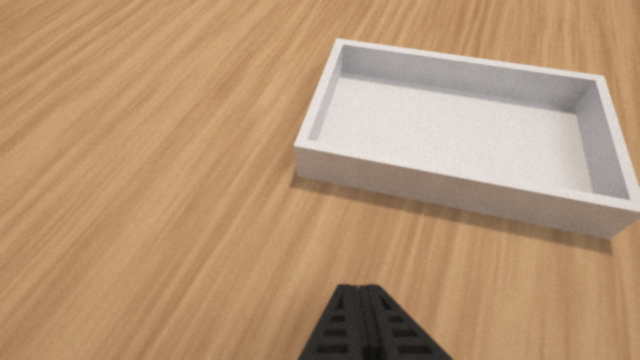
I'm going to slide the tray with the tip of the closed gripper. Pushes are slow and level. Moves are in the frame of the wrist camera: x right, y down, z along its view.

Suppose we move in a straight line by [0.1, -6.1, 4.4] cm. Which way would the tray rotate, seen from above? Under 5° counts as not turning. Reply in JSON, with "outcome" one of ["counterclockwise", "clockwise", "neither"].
{"outcome": "clockwise"}
